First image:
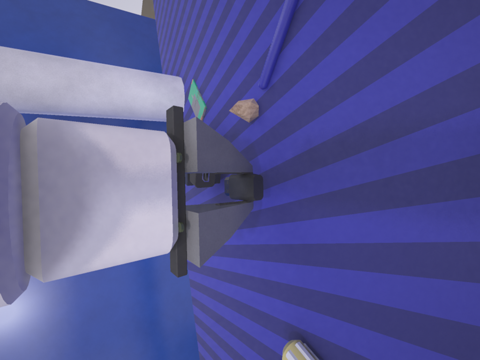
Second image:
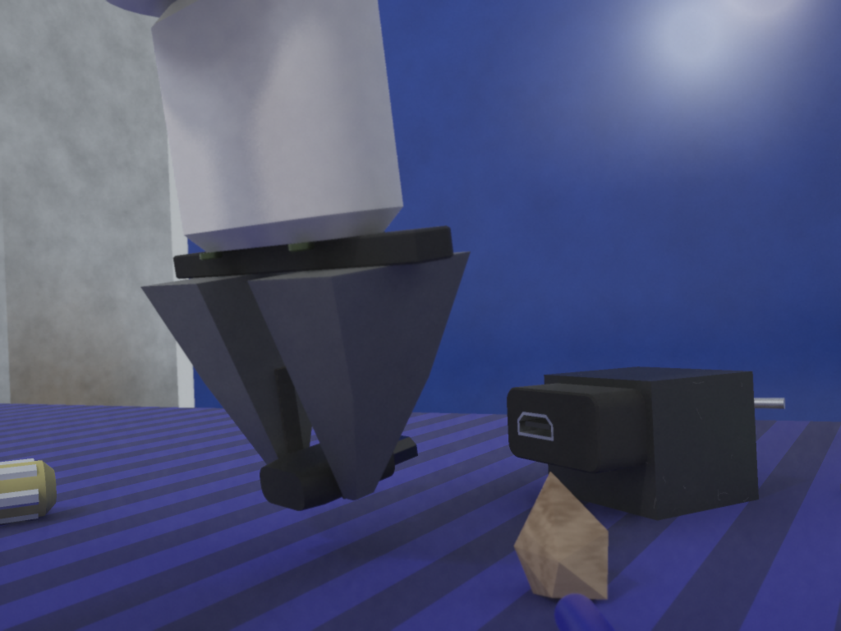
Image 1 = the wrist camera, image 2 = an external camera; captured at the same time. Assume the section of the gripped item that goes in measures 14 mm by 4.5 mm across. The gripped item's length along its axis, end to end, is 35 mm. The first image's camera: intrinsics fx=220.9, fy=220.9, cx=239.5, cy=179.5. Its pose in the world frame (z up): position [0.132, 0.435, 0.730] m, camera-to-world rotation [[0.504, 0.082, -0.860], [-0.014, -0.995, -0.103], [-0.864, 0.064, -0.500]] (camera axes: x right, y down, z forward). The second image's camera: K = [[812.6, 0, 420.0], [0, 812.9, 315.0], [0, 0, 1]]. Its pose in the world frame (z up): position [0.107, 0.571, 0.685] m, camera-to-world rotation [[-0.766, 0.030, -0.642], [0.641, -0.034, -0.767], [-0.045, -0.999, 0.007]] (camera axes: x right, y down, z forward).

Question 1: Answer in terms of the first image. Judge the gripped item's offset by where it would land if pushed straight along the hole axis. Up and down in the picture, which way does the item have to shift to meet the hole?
Down
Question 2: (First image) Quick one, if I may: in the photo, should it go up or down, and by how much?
Down, 1.3 mm
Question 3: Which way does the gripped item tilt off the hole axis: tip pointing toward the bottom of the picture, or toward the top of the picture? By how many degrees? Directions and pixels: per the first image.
15 degrees down
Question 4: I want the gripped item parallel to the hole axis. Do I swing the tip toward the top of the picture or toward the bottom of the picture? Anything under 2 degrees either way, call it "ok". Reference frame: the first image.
Up
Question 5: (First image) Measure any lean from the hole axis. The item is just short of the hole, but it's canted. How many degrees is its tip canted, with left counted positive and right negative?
+10°
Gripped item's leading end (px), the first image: (226, 186)
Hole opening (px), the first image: (205, 173)
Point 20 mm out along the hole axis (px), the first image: (214, 179)
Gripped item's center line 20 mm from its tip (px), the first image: (243, 187)
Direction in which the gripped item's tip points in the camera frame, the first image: [-0.62, 0.00, 0.78]
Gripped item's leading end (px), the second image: (397, 443)
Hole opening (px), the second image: (534, 425)
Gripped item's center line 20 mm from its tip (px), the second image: (334, 467)
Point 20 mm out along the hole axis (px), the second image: (471, 433)
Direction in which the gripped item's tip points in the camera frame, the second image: [0.70, -0.17, 0.69]
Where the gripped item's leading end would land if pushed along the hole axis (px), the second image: (537, 425)
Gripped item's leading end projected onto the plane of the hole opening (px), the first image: (205, 172)
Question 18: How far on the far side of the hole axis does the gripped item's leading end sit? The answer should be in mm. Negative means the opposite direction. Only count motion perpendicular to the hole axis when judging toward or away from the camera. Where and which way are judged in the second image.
-1.3
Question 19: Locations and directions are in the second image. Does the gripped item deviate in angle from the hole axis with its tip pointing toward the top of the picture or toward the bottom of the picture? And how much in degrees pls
11 degrees up
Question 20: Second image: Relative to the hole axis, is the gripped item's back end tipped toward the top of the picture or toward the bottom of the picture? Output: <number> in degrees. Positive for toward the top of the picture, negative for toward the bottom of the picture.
-11
